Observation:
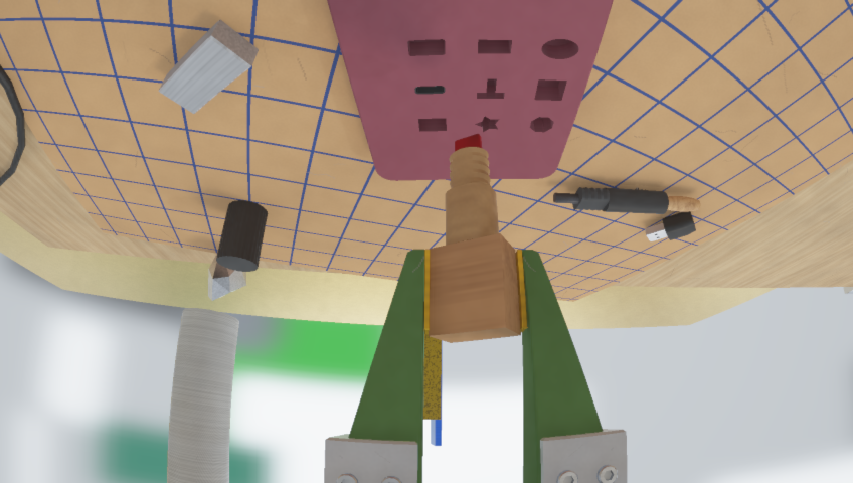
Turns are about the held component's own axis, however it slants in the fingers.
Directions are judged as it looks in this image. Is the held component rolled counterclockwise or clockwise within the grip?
Counterclockwise
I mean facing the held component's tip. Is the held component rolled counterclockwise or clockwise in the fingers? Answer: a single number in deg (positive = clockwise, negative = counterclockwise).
29.0
